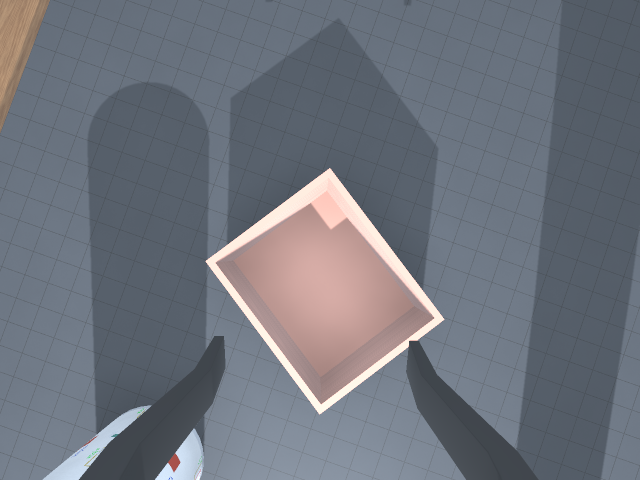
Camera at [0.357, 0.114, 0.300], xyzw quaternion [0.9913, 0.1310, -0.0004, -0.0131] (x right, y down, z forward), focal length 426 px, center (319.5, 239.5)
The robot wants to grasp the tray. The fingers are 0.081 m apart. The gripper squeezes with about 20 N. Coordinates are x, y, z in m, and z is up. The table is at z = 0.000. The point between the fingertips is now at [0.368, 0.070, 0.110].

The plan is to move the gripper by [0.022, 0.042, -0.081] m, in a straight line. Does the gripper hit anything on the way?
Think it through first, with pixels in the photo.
Path of the gripper's tip: [316, 354] to [367, 268]
Height above the table: 0.110 m to 0.029 m
After 0.061 m, a finger hits the tray at [426, 306].
Answer: Yes

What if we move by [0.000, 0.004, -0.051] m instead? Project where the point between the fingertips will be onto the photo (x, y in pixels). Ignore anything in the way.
[318, 324]

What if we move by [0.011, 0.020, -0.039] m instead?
[346, 306]

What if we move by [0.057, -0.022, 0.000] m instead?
[427, 436]

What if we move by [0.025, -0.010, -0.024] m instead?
[359, 375]
